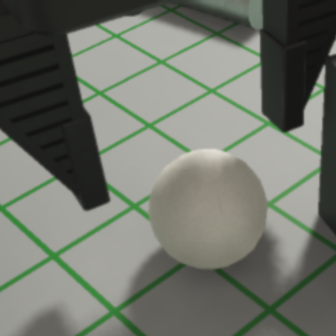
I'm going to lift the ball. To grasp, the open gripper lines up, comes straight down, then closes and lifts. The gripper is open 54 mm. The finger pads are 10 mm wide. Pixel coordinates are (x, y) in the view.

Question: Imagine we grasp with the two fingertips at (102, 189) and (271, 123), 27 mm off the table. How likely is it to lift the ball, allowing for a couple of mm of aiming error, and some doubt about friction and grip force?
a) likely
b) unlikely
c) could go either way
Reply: b
